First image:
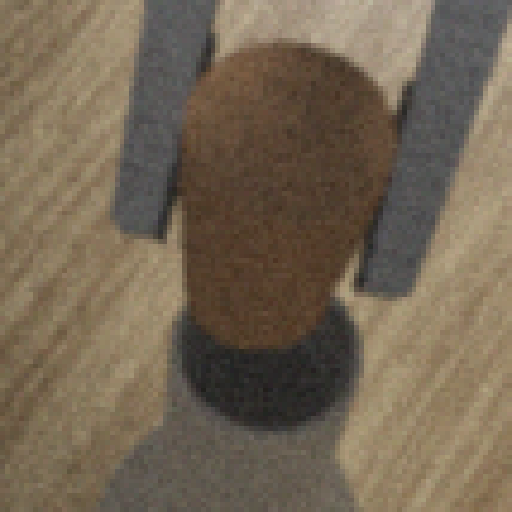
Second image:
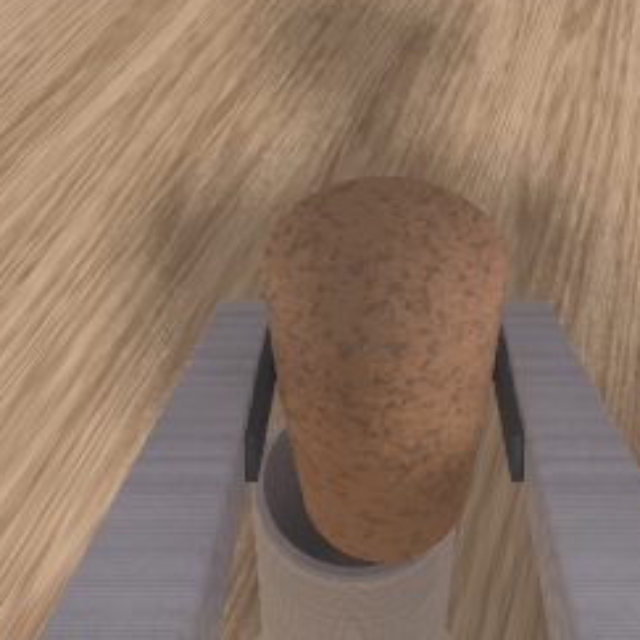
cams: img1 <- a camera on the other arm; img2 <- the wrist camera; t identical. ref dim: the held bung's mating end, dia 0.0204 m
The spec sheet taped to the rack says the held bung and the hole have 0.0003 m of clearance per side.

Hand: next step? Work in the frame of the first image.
Move the held bung 2.8 mm right and 5.0 mm closer to the camera. Then guide it straight in.
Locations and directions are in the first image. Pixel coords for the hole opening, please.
x=267, y=349
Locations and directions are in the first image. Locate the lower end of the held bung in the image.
x=255, y=284
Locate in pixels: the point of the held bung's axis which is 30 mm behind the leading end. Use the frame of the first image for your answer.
x=286, y=146
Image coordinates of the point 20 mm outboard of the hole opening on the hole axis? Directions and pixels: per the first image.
x=283, y=271
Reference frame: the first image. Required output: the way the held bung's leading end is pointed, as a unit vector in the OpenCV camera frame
[-0.04, 0.41, 0.91]
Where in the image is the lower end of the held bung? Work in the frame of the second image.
x=384, y=480
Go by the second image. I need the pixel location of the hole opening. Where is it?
x=356, y=475
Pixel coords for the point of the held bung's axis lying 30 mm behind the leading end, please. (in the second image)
x=384, y=282
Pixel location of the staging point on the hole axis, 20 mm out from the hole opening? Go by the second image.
x=357, y=358
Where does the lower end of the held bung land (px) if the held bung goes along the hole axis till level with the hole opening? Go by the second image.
x=383, y=516
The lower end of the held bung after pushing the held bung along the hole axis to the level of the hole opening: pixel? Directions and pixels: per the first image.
x=251, y=309
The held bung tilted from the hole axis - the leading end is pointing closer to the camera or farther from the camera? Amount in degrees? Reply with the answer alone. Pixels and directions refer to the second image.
0 degrees
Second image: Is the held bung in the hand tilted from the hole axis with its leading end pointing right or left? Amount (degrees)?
right, 1 degree
